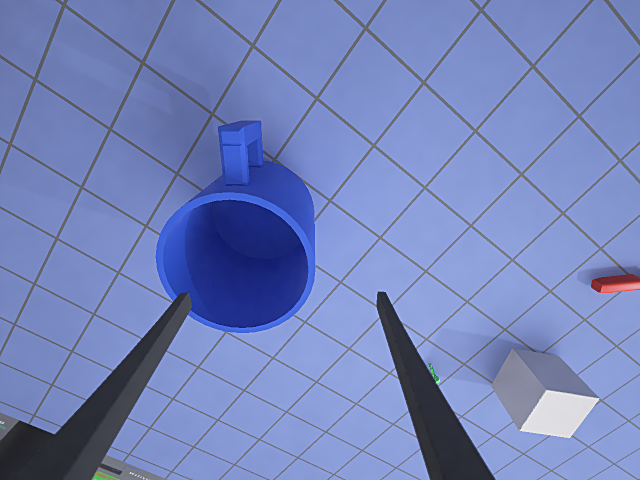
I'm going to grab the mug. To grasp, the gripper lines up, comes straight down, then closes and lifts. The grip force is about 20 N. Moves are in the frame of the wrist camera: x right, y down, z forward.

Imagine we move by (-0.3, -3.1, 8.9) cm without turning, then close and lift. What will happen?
It's held firmly, and lifts cleanly.
